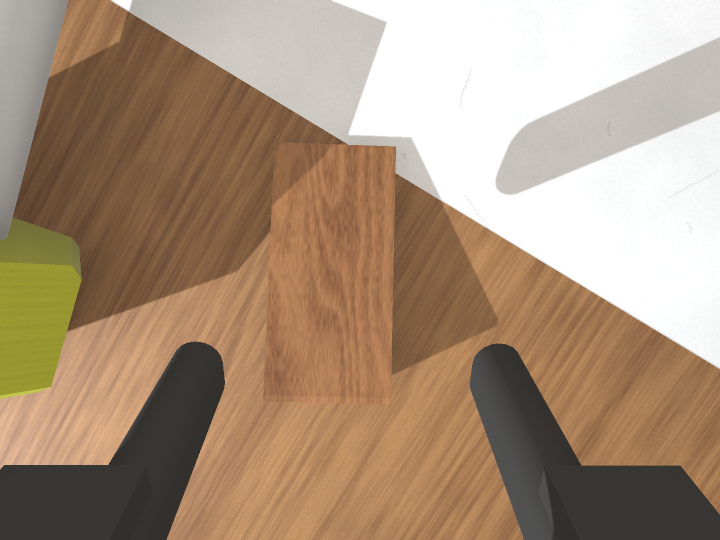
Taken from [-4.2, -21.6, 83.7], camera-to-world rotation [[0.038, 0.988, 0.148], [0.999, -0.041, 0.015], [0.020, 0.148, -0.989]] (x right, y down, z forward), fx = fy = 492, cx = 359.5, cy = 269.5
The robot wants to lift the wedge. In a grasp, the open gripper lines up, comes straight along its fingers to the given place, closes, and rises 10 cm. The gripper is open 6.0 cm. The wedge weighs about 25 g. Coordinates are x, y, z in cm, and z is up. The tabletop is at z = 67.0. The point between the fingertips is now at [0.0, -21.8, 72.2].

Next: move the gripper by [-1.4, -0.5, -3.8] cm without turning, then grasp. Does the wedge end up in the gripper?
Yes.

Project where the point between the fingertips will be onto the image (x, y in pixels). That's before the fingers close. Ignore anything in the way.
[329, 286]

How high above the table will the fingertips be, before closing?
1.4 cm

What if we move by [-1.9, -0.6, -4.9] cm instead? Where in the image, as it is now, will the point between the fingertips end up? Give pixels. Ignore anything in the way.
[328, 267]

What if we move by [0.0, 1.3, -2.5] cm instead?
[392, 339]

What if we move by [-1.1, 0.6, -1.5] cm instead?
[370, 311]

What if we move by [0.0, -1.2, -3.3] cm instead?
[309, 335]

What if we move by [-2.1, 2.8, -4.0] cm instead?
[434, 259]

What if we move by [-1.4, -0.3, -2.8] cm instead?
[337, 292]
